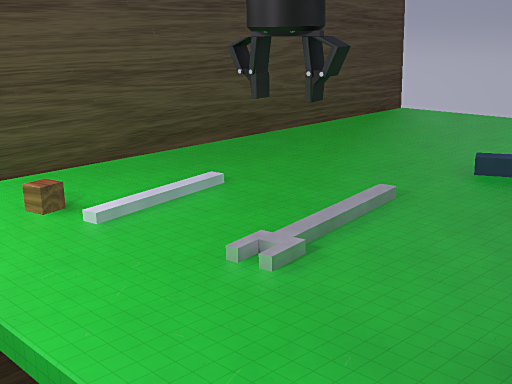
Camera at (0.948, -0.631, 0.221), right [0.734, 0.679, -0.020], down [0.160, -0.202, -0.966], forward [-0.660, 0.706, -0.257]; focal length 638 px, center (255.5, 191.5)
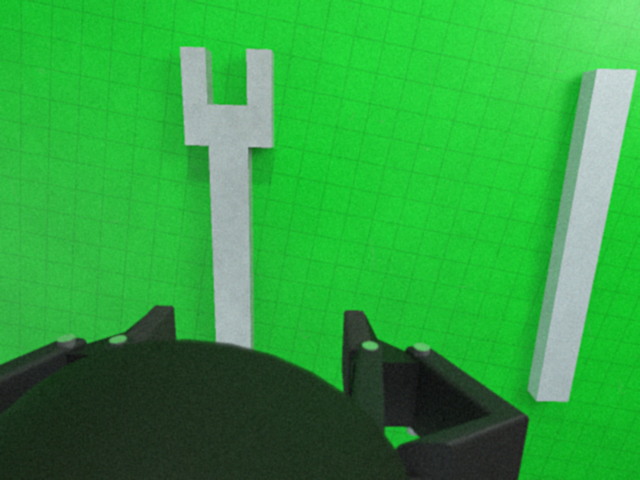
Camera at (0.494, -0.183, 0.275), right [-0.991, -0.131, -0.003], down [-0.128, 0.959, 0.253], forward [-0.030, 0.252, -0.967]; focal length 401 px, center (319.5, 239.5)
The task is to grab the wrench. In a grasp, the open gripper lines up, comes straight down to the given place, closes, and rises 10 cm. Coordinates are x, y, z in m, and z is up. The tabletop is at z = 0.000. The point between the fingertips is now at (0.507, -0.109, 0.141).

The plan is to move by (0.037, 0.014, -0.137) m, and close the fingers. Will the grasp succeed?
Yes.
